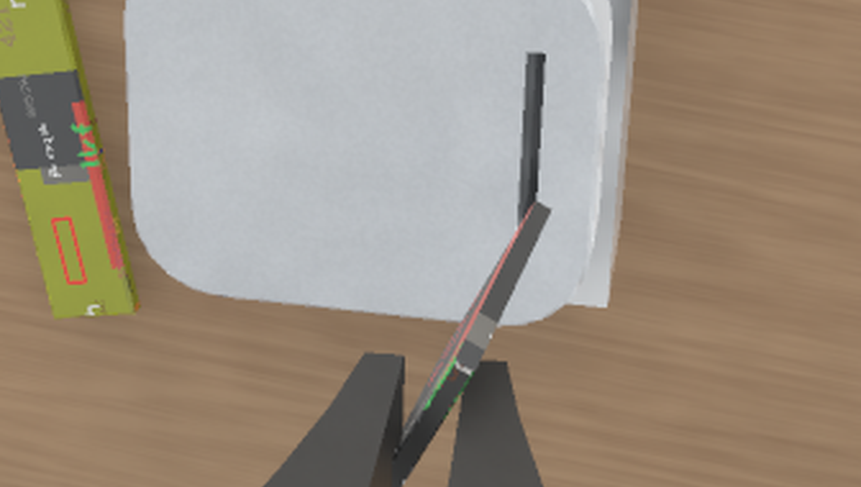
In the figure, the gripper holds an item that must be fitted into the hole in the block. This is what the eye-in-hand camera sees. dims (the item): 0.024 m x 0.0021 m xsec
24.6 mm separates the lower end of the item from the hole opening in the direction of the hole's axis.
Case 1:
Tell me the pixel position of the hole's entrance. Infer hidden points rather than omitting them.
[530, 143]
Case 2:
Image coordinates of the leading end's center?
[495, 283]
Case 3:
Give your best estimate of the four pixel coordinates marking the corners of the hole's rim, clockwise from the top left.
[526, 51], [545, 53], [535, 231], [516, 229]
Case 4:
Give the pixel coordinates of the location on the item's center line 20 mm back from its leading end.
[445, 382]
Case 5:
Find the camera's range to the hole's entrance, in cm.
17.4 cm
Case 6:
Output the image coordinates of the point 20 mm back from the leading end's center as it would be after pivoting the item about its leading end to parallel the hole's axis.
[465, 370]
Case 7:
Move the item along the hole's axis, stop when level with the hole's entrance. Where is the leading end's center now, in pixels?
[523, 201]
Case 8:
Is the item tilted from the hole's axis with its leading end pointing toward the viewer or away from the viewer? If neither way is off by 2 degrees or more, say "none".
toward
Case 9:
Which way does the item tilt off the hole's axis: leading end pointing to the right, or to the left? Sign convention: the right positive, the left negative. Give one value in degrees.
4
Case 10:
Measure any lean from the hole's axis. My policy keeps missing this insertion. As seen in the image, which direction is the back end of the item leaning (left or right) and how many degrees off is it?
Left, 4 degrees
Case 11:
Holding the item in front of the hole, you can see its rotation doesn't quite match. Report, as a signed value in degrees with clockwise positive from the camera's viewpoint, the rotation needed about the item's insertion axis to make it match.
-25 degrees
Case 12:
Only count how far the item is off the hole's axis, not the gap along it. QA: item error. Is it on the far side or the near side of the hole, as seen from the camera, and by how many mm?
Far side, 8 mm
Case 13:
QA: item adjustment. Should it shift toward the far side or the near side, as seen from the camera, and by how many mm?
Near side, 8 mm
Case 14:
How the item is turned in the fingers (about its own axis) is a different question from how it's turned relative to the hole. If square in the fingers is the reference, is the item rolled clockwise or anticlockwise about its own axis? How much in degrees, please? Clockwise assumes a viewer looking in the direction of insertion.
25 degrees clockwise
